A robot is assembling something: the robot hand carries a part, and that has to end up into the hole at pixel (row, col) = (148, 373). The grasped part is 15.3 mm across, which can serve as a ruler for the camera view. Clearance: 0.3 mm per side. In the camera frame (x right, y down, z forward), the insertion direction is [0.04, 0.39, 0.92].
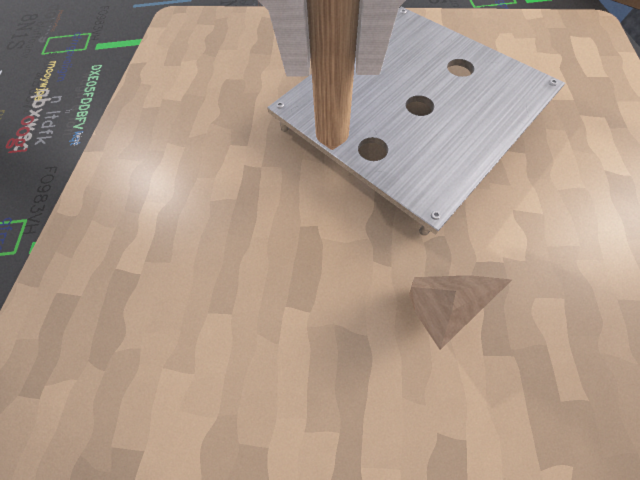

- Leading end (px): (332, 147)
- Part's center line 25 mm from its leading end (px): (332, 104)
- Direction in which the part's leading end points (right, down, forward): [0.04, 0.39, 0.92]
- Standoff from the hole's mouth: 8.0 mm
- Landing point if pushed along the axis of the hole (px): (332, 157)
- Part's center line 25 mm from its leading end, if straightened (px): (332, 104)
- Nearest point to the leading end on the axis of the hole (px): (375, 137)
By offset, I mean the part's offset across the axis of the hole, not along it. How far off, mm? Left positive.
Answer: 20.6 mm
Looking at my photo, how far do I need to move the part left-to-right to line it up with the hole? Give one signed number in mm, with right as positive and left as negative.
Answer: +20.6 mm
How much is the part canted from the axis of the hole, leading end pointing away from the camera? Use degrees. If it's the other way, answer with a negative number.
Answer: 0
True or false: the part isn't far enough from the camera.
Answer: True
